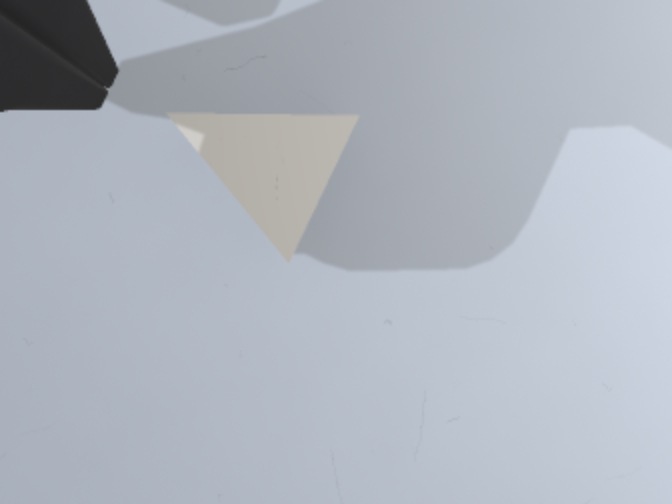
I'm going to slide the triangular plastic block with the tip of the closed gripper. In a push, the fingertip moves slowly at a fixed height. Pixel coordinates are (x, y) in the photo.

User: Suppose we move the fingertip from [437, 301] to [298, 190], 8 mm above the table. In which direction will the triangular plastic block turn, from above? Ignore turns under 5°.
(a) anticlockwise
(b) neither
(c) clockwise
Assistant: b

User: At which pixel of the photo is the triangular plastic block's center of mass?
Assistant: [270, 165]

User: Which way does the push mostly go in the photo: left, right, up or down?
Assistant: left
